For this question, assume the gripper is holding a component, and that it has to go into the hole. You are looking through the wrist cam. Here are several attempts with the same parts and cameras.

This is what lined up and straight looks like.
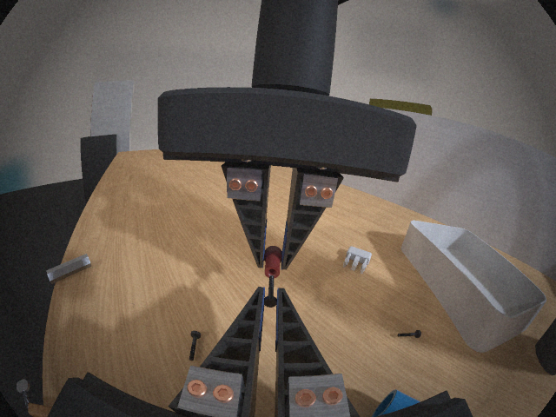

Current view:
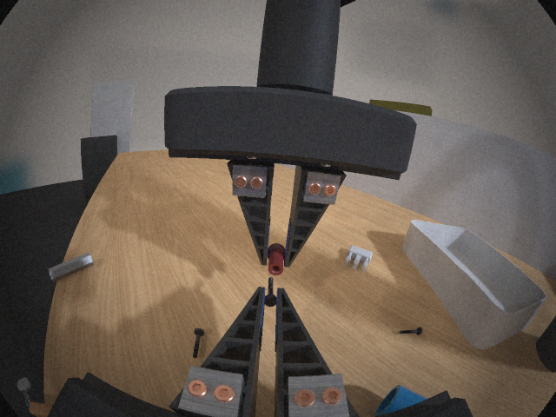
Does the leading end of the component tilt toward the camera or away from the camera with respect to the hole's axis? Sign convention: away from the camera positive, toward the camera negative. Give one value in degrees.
6
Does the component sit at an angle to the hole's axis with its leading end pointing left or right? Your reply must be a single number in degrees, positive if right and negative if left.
-2
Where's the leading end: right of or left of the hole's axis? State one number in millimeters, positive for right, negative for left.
-2.8
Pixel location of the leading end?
(270, 279)

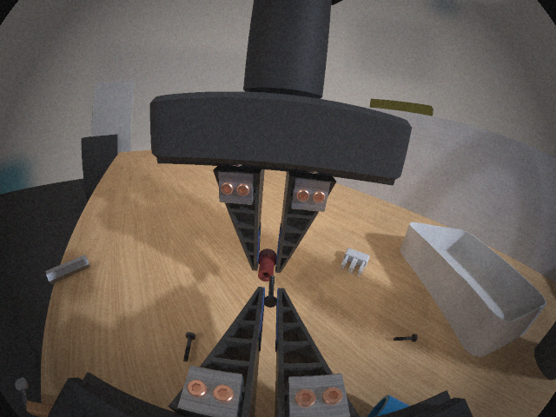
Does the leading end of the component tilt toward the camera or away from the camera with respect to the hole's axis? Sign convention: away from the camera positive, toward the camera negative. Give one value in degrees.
0
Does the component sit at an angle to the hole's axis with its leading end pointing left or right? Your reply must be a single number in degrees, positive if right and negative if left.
0
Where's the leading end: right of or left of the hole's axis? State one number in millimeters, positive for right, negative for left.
4.1
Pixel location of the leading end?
(272, 277)

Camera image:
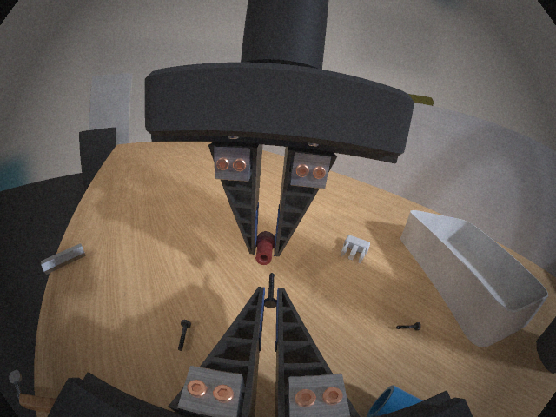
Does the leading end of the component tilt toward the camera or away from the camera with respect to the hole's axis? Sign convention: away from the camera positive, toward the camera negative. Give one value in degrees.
-7
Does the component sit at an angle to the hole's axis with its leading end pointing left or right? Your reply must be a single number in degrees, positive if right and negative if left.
0
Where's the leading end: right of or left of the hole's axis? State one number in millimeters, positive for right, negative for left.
5.8
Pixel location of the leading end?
(271, 274)

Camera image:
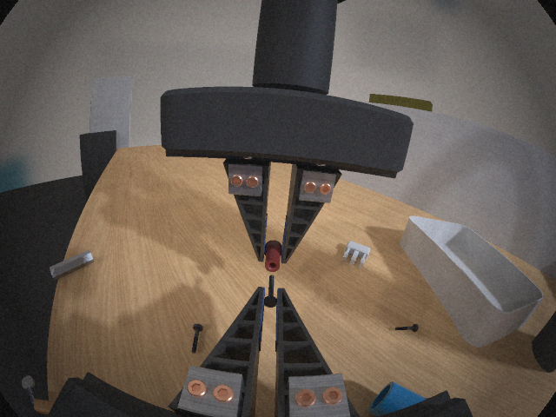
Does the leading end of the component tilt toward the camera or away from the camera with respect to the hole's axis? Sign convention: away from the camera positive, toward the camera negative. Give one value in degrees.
0
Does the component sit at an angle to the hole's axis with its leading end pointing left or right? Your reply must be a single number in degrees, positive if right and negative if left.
0
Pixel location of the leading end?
(271, 276)
